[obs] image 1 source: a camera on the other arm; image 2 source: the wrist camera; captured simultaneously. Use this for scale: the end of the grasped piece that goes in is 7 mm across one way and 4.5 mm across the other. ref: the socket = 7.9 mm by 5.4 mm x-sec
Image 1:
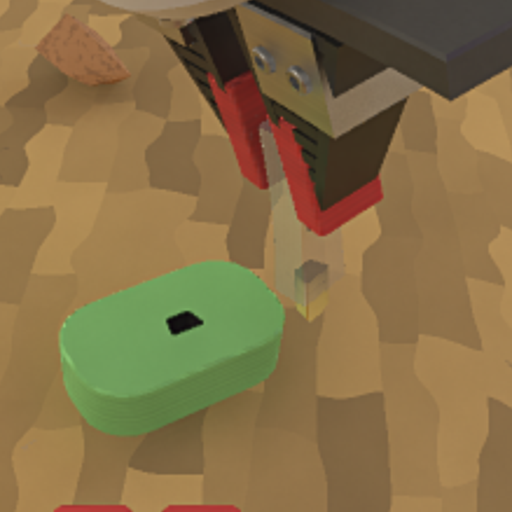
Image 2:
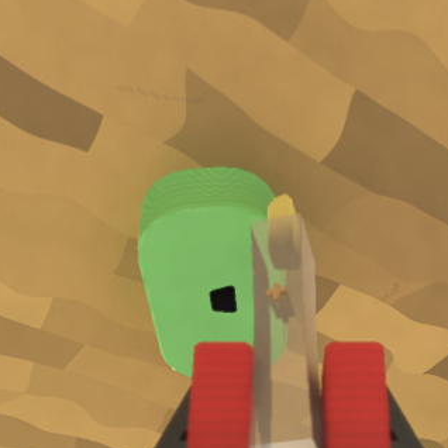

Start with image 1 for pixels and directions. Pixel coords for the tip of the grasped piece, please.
(311, 314)
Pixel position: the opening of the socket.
(183, 322)
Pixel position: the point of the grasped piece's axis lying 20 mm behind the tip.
(308, 244)
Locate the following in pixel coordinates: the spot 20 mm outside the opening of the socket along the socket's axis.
(186, 251)
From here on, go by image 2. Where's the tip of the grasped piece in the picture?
(282, 202)
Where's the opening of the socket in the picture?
(223, 300)
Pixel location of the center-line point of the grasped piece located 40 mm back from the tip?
(288, 400)
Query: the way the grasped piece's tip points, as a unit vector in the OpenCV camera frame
[-0.03, -0.83, 0.55]
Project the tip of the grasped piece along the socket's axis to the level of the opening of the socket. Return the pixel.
(281, 195)
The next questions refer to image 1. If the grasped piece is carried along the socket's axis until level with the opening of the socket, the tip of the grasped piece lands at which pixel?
(310, 321)
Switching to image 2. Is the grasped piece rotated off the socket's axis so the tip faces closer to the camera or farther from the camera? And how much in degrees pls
Closer, 9°
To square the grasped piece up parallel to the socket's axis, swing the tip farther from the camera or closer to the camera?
Farther
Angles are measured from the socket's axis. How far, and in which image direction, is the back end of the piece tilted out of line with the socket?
5° to the left
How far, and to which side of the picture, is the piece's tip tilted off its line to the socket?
5° to the right
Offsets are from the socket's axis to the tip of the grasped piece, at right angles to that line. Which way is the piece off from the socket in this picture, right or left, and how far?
Right, 13 mm
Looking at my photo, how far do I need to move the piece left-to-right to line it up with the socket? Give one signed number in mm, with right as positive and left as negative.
-13 mm
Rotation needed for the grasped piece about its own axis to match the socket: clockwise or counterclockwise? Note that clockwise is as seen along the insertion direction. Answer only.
Clockwise
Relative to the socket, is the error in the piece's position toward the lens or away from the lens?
Toward the lens
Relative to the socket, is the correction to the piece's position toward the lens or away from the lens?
Away from the lens
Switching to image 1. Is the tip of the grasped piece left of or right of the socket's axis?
Right
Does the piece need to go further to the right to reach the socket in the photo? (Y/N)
N
